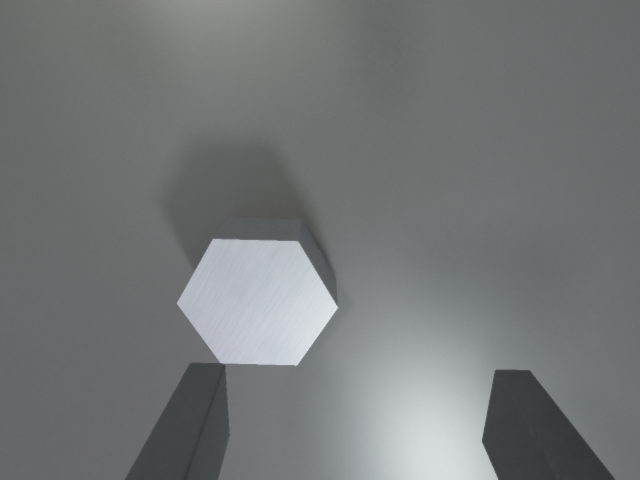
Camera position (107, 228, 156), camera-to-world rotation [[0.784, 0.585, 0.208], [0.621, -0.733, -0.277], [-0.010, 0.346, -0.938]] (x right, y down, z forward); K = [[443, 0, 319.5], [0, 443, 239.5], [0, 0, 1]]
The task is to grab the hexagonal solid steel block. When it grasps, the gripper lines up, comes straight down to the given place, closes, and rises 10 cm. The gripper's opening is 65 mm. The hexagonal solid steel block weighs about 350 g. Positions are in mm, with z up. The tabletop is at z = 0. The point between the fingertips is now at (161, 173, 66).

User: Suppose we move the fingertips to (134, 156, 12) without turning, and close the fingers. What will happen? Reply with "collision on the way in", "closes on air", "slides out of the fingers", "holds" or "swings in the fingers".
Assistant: holds

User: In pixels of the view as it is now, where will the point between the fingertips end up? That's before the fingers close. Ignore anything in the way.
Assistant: (259, 291)
